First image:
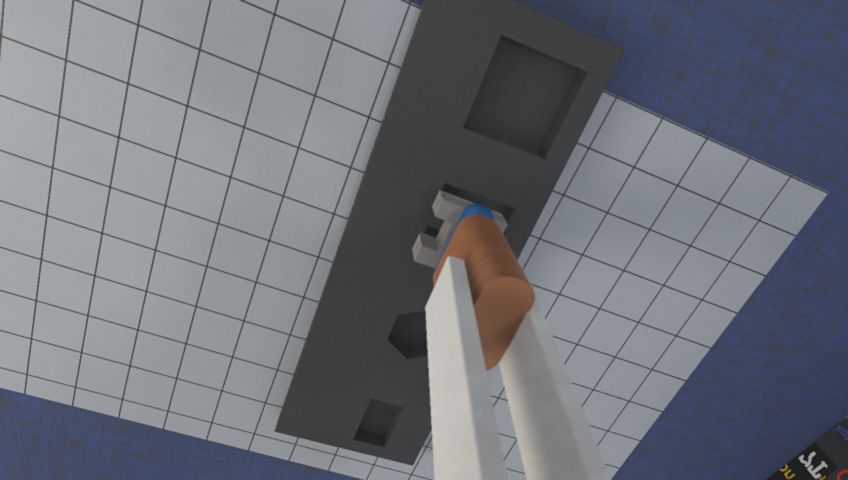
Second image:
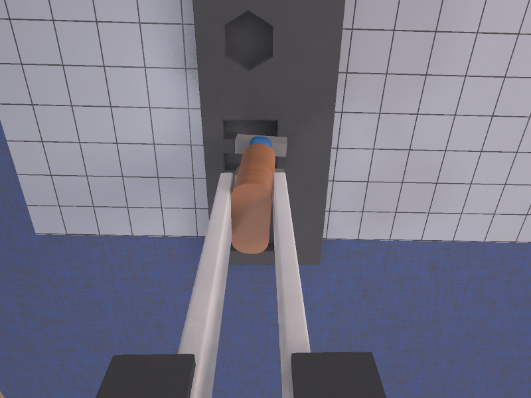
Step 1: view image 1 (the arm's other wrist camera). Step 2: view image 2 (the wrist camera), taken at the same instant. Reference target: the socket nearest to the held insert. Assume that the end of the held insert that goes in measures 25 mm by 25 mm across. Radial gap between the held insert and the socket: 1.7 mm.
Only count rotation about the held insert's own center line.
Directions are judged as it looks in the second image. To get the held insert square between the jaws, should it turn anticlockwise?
yes
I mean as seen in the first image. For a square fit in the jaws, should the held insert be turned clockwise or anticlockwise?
anticlockwise
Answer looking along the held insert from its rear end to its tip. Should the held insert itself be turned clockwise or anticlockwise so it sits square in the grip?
anticlockwise
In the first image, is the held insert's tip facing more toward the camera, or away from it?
away
